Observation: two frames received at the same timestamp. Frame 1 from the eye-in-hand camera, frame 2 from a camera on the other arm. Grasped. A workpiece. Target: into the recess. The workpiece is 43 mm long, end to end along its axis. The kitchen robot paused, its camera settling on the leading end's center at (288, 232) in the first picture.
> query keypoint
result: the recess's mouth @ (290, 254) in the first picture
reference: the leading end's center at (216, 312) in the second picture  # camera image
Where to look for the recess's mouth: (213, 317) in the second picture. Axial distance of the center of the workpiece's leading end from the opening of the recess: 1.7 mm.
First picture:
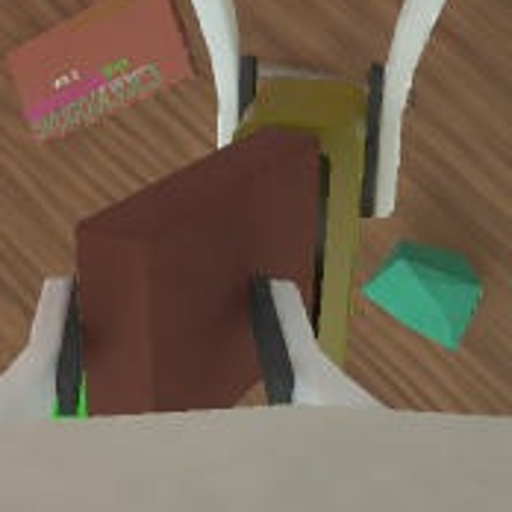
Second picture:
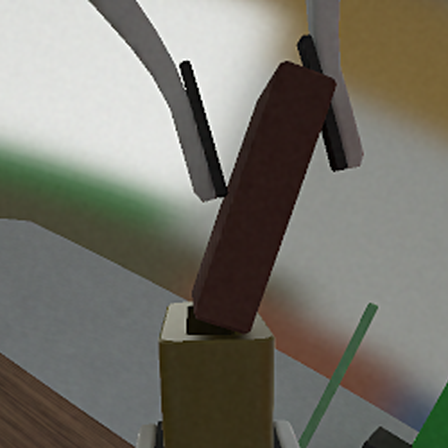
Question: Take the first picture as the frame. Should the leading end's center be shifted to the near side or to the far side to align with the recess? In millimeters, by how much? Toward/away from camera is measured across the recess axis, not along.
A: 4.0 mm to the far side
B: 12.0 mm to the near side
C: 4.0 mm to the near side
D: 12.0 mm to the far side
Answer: A
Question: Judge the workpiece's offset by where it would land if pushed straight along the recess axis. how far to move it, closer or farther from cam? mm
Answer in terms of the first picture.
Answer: farther, 4.0 mm
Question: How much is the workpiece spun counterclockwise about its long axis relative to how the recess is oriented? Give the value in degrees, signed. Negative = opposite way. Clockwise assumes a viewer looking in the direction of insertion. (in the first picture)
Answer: 0.8
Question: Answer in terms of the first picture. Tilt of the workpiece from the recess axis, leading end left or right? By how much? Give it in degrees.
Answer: right, 18.9 degrees
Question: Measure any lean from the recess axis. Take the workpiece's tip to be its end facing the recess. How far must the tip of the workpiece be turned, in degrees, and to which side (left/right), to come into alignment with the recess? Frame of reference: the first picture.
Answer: 18.9 degrees, left
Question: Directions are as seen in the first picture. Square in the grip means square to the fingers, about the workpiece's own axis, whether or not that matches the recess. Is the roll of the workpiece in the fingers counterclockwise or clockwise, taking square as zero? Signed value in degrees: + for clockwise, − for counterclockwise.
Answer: -2.7
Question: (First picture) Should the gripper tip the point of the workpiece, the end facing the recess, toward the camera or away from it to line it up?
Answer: Away from it
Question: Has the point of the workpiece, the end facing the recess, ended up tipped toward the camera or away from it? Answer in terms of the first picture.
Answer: Toward the camera
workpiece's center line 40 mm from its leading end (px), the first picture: (128, 351)
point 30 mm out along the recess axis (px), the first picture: (263, 351)
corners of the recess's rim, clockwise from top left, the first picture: (260, 148), (331, 153), (316, 353), (251, 346)
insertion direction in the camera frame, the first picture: [0.23, -0.41, 0.88]
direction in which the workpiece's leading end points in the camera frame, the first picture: [0.54, -0.37, 0.75]
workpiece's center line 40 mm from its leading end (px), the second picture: (287, 104)
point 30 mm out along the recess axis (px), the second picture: (210, 157)
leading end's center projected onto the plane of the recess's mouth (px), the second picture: (216, 321)
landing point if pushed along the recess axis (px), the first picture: (289, 228)
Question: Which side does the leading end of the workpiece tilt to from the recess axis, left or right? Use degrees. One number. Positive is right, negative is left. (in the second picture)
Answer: -19.5
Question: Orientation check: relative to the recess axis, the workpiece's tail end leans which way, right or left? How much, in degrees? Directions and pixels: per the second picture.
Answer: right, 19.5 degrees
